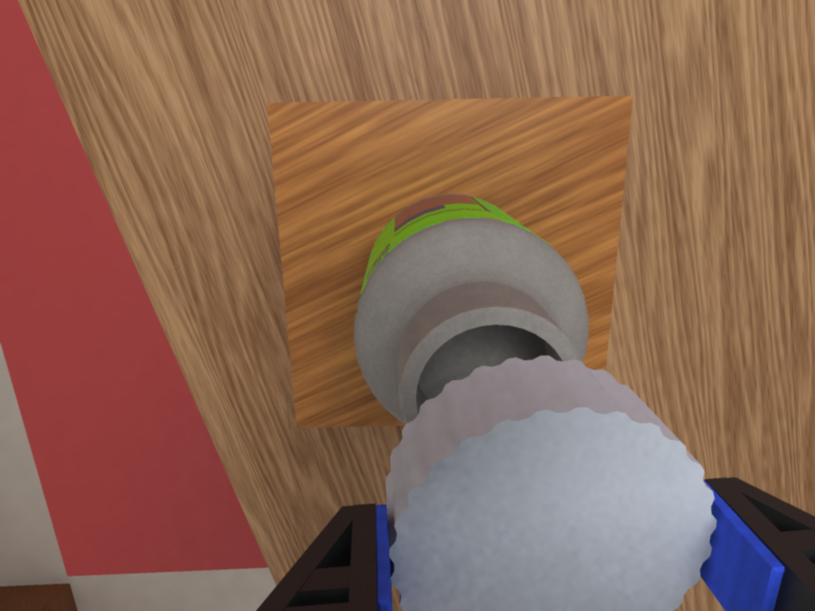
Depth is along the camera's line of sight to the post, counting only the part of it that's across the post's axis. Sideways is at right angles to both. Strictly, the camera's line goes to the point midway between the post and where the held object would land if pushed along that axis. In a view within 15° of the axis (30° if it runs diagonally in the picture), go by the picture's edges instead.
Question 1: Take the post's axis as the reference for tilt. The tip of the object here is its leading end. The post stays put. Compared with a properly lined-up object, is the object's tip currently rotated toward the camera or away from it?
The tip is rotated 3.1° toward the camera.

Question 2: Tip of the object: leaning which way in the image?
Left

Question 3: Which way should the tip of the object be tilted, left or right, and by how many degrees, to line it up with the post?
Right, 2.0 degrees

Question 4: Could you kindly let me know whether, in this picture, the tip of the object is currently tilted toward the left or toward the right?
The tip is tilted toward the left.
